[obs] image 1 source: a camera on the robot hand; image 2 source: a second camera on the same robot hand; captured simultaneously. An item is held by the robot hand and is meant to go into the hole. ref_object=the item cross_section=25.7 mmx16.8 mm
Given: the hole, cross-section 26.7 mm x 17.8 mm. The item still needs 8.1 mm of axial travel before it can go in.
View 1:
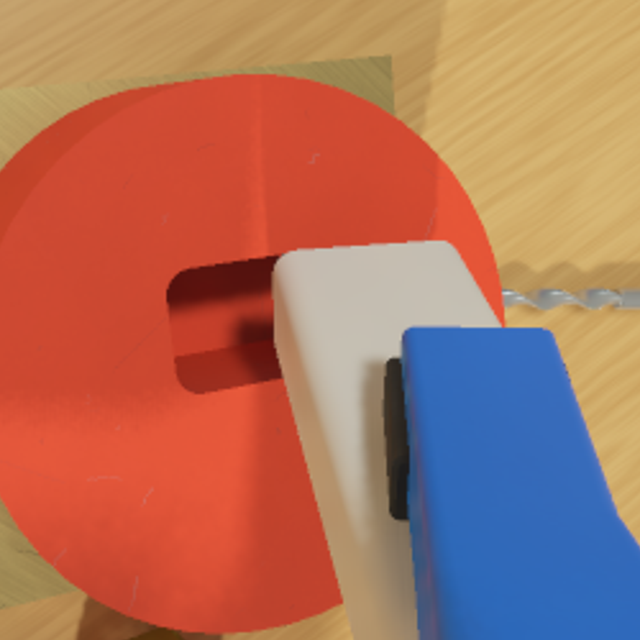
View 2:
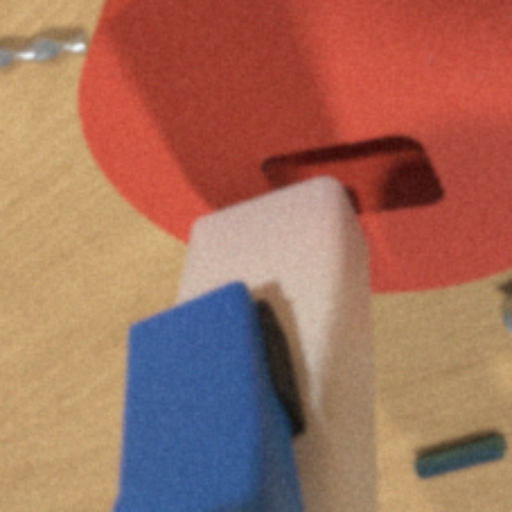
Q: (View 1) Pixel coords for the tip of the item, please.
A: (365, 299)
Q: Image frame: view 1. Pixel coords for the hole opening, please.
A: (261, 320)
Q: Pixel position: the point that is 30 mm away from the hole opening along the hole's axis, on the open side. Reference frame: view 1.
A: (352, 359)
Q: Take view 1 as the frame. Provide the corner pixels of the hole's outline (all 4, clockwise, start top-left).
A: (163, 272), (341, 244), (351, 365), (179, 398)
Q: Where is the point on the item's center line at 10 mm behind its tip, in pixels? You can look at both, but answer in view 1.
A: (380, 337)
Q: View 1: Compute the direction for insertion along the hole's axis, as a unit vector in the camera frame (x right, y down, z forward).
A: [-0.39, -0.22, 0.89]
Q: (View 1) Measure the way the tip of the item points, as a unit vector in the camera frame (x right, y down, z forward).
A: [-0.16, -0.56, 0.81]
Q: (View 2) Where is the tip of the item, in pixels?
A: (279, 240)
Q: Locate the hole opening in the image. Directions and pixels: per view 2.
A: (353, 180)
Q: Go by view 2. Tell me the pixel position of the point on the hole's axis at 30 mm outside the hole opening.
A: (332, 351)
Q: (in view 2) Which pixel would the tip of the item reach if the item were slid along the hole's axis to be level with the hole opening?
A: (286, 199)
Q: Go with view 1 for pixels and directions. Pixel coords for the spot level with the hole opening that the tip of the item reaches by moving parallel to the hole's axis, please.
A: (340, 292)
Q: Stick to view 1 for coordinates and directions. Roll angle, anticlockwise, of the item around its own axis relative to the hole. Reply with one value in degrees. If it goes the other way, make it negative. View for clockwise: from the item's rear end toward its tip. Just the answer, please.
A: 0
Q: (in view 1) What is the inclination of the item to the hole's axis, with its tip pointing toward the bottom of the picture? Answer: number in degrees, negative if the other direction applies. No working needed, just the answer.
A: -24
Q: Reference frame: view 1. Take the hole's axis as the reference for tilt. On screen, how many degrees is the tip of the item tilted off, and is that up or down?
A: 24°, up
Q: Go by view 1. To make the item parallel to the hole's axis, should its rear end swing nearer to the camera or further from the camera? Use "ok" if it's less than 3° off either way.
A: Further
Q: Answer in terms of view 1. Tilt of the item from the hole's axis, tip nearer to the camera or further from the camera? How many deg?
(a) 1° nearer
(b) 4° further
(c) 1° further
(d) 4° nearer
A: b
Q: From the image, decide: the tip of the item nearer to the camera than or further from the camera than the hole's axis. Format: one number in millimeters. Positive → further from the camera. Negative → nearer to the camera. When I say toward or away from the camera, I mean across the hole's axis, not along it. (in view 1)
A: 10
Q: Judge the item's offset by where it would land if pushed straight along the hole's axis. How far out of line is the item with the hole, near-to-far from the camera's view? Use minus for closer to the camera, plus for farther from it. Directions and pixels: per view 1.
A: +10 mm
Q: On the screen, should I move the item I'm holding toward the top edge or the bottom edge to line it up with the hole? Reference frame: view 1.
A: bottom
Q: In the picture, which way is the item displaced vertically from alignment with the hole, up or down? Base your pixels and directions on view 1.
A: Up
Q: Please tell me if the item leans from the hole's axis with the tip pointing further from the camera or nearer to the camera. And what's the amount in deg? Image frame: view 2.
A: 24° further
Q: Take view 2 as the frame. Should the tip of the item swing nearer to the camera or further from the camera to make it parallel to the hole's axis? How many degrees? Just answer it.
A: 24° nearer
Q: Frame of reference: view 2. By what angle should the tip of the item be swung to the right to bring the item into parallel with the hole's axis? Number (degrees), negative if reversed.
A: 4
